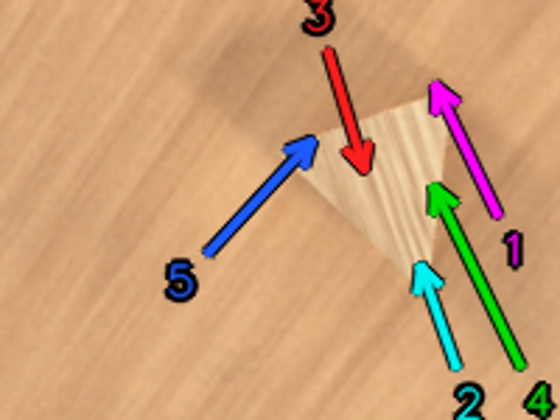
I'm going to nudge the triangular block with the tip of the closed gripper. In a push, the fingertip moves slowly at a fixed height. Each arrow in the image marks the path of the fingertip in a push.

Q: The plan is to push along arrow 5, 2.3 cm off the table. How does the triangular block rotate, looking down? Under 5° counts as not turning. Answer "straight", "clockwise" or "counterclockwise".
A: clockwise
